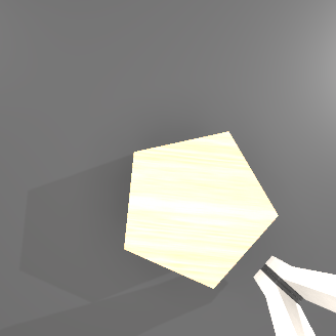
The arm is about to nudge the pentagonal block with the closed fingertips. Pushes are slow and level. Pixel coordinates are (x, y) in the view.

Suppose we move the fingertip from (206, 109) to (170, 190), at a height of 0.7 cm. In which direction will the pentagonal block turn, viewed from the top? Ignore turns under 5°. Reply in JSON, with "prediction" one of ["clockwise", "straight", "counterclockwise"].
{"prediction": "counterclockwise"}

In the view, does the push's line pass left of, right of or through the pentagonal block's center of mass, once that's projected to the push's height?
Left of it
